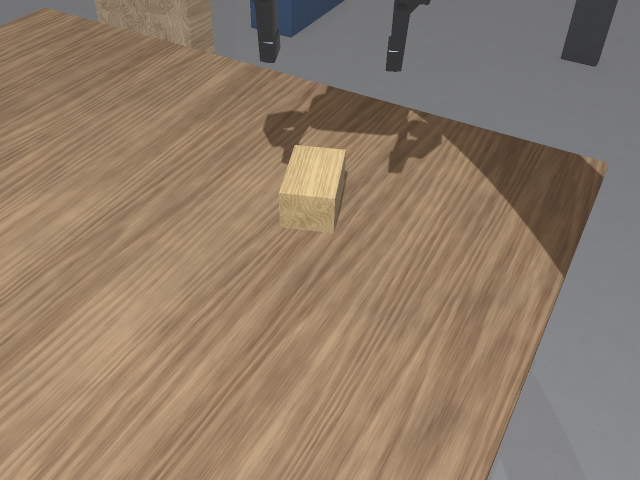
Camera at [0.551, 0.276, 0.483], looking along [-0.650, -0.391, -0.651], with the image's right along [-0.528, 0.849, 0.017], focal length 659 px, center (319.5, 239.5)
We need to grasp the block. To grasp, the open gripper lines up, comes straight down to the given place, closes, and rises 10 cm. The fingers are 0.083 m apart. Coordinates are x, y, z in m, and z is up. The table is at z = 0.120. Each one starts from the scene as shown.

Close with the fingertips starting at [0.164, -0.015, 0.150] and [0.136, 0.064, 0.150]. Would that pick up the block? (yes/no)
yes

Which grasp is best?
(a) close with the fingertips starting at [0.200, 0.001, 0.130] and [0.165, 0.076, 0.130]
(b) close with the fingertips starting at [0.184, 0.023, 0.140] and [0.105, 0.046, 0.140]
(a)

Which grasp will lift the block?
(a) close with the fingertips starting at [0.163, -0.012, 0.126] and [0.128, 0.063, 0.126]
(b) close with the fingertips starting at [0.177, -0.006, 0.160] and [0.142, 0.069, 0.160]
(a)

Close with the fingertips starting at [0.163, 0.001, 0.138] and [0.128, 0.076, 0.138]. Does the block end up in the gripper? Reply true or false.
true

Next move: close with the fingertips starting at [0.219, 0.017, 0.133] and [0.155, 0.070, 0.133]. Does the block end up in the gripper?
No.

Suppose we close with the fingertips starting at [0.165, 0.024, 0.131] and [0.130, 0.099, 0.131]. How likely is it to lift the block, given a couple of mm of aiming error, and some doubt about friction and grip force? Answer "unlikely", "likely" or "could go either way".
unlikely

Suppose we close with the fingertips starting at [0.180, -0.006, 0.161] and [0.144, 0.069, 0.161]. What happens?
The fingers miss it, and close on air.

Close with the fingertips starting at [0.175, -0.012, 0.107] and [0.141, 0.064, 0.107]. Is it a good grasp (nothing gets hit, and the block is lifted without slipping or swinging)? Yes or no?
No
